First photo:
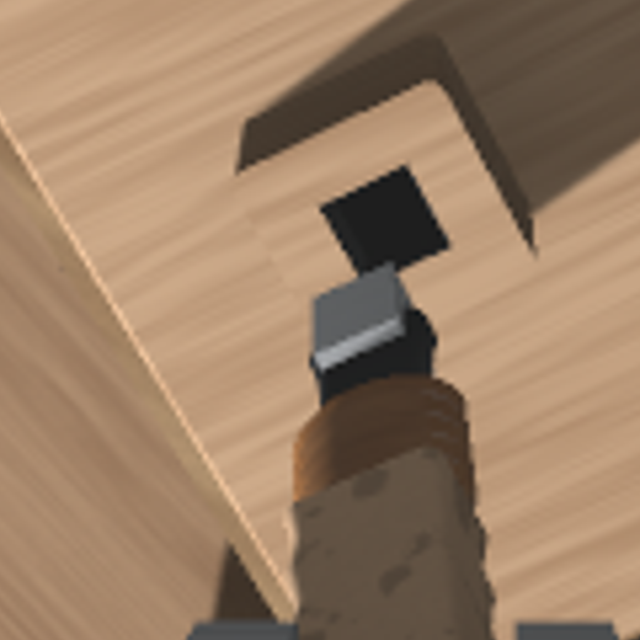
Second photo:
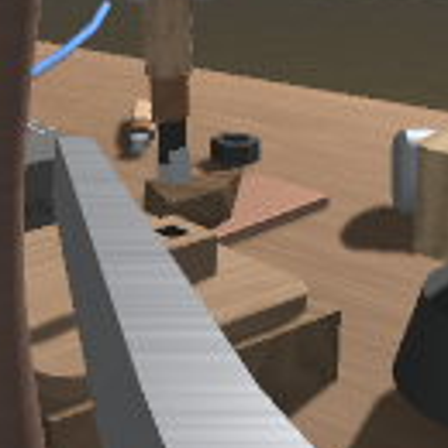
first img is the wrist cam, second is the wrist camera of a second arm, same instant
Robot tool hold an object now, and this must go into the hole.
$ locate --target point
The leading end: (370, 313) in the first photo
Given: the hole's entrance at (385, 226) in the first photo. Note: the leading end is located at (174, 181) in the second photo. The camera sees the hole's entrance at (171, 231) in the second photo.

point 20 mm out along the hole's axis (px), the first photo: (383, 346)
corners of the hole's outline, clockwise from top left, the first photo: (321, 207), (406, 166), (449, 245), (365, 286)
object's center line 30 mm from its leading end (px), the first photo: (388, 559)
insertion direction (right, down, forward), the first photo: [-0.04, -0.41, 0.91]
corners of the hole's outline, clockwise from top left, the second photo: (152, 230), (172, 224), (191, 232), (171, 238)
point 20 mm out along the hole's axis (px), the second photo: (172, 153)
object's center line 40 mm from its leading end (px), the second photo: (166, 18)
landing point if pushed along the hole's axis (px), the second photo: (174, 229)
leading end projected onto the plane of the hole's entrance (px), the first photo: (372, 240)

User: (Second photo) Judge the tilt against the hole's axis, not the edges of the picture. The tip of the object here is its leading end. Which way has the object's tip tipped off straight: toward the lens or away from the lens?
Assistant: Toward the lens, by 3°.

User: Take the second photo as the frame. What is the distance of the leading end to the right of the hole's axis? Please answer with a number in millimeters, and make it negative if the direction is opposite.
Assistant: 0.6

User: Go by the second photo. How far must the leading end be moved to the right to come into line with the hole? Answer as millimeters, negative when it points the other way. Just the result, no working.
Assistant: -0.6

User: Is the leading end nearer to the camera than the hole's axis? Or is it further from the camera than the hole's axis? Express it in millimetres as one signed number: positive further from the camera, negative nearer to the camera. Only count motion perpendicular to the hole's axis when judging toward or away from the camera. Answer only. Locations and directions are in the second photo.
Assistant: 1.2

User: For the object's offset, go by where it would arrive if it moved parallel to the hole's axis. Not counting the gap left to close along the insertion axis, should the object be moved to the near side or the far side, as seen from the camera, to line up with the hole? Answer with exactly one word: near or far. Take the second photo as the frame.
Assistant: near
